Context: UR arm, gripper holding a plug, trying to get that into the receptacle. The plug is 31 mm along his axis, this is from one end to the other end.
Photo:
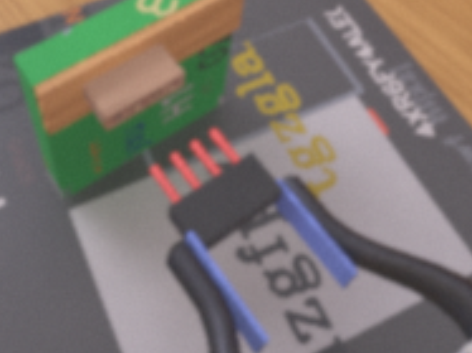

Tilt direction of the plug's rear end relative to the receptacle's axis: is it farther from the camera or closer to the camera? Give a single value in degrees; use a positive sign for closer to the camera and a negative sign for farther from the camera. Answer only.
0
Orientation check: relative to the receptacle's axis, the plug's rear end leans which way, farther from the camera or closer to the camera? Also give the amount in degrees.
0°
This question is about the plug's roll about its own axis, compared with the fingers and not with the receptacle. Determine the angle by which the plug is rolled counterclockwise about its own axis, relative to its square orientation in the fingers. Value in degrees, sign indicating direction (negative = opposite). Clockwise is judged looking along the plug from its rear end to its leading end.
11
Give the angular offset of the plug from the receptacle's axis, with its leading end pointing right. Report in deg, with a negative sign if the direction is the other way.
0
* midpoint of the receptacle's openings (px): [146, 101]
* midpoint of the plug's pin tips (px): [183, 149]
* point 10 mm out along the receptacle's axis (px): [162, 122]
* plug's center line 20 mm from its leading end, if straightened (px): [220, 197]
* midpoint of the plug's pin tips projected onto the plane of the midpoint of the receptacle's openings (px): [146, 100]
